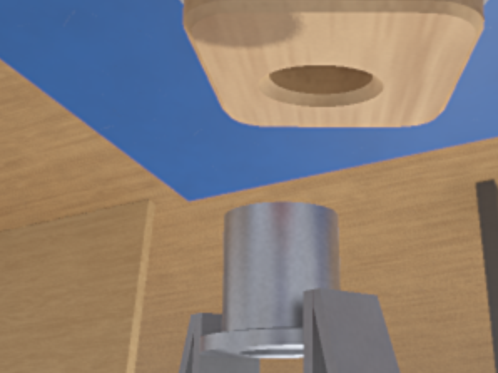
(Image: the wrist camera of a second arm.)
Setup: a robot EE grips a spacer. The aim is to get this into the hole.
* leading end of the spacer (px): (281, 217)
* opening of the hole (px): (321, 87)
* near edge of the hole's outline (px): (322, 69)
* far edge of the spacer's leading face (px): (282, 230)
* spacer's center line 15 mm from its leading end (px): (281, 321)
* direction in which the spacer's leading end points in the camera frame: [-0.03, -0.95, 0.30]
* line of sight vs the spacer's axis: 75°
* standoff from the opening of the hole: 22.6 mm
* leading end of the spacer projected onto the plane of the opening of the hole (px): (284, 71)
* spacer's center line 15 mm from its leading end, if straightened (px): (279, 322)
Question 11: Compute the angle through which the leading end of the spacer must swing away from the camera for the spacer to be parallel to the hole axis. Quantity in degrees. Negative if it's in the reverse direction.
-5
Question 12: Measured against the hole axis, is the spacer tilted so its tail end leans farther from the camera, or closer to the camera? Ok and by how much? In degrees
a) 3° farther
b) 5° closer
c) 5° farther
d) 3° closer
b
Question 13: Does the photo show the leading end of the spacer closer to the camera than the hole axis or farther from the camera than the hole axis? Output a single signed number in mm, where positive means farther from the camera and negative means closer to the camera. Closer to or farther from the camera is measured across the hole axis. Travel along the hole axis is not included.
-7.3
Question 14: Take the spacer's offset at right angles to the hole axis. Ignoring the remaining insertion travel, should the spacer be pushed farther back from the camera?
Yes.
